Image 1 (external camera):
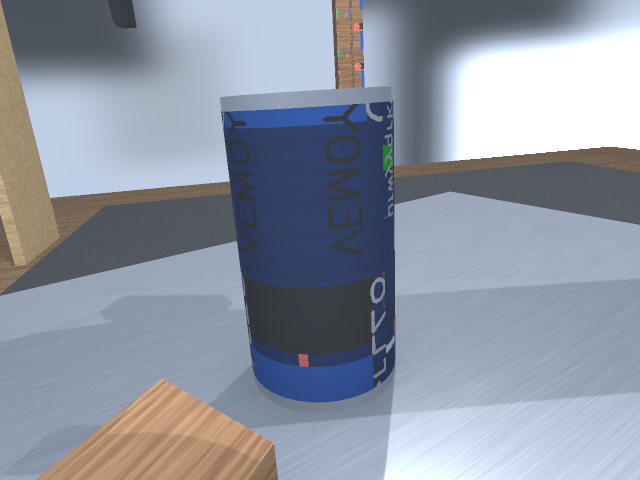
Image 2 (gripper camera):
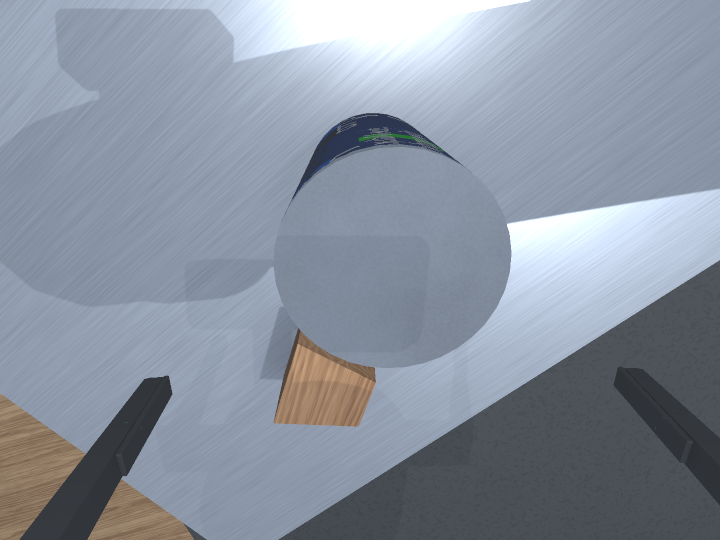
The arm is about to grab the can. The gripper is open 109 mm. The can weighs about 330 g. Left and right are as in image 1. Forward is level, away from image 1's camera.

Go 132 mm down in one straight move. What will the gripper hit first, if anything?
The can
